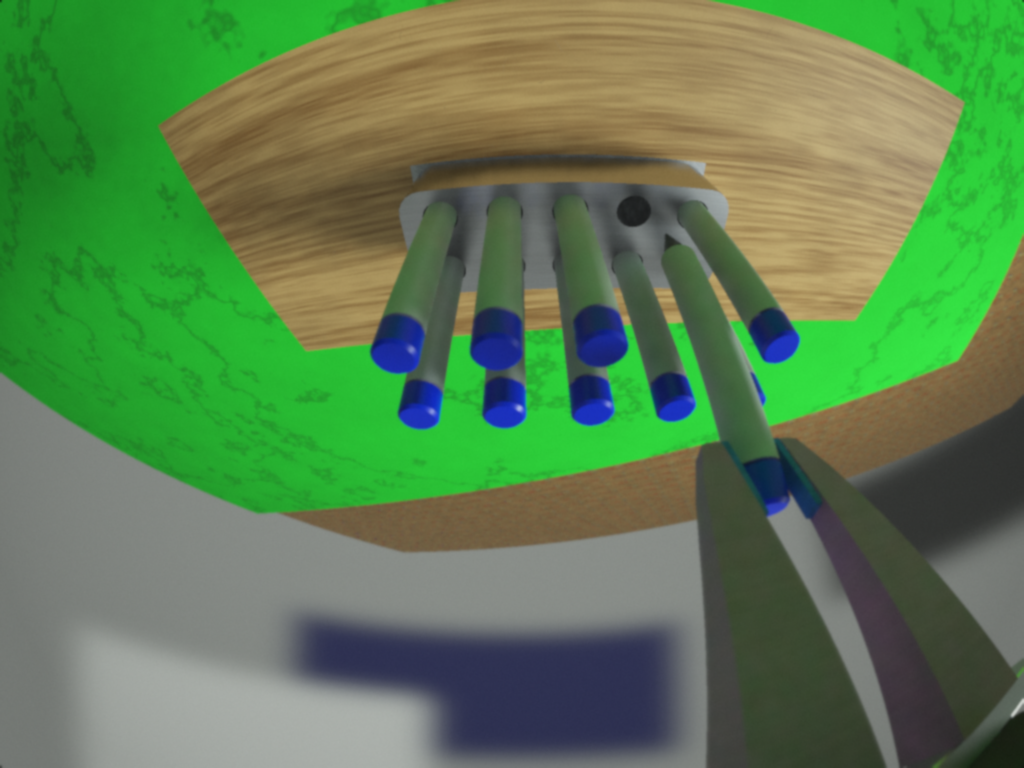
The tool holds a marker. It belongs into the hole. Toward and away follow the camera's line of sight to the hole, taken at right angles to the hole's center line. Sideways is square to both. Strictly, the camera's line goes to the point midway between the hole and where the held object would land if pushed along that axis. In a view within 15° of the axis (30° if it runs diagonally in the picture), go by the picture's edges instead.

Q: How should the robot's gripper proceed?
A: Swing the marker's tail end 3° right, pivoting on its leading end. Move the marker 6.7 mm left and 7.5 mm to the near side. Then guide it straight in.
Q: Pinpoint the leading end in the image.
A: (666, 234)
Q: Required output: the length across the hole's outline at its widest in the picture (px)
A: 35 px
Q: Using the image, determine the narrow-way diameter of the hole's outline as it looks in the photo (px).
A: 31 px
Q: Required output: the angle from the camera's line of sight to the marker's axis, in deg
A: 36°
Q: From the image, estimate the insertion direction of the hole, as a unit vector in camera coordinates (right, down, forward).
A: [0.01, -0.76, 0.65]
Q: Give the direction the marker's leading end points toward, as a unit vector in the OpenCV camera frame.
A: [0.03, -0.80, 0.60]
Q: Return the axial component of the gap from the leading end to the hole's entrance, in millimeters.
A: 15.6 mm
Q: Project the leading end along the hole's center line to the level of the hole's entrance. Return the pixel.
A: (655, 217)
